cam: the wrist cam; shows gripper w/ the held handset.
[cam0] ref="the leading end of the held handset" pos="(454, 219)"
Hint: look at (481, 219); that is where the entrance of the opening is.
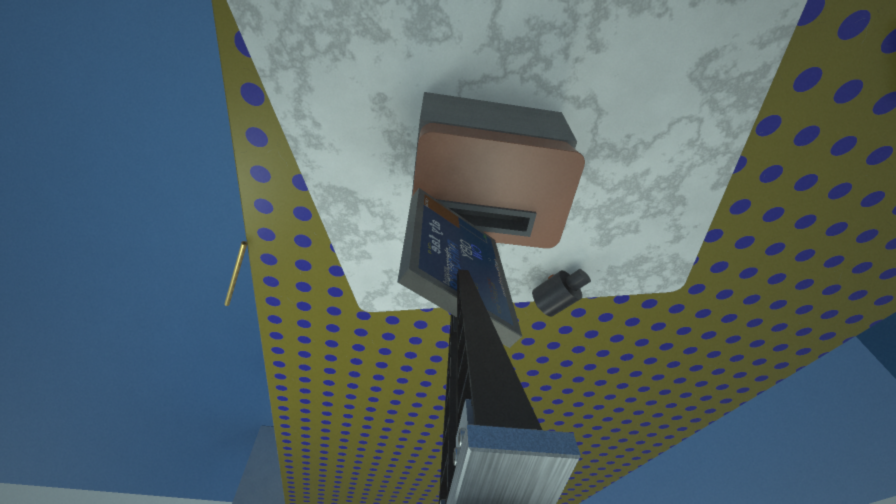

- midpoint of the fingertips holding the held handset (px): (459, 288)
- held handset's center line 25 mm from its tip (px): (455, 234)
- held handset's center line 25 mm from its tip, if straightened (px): (455, 234)
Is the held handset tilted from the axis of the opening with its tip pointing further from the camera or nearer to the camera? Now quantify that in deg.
0°
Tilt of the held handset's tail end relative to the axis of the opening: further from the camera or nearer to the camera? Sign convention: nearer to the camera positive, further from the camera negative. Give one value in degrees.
0
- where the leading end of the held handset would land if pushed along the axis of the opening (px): (454, 216)
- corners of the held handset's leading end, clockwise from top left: (419, 188), (494, 239), (486, 248), (412, 197)
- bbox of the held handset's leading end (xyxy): [412, 188, 494, 248]
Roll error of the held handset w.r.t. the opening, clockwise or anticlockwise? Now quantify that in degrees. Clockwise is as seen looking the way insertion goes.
29° clockwise
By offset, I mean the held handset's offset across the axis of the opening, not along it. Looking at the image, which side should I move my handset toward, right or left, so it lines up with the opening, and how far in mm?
Right, 20.4 mm
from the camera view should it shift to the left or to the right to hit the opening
to the right
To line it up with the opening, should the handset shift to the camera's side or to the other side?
the other side
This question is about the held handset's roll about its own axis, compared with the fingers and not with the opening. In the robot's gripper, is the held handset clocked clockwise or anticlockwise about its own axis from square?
clockwise
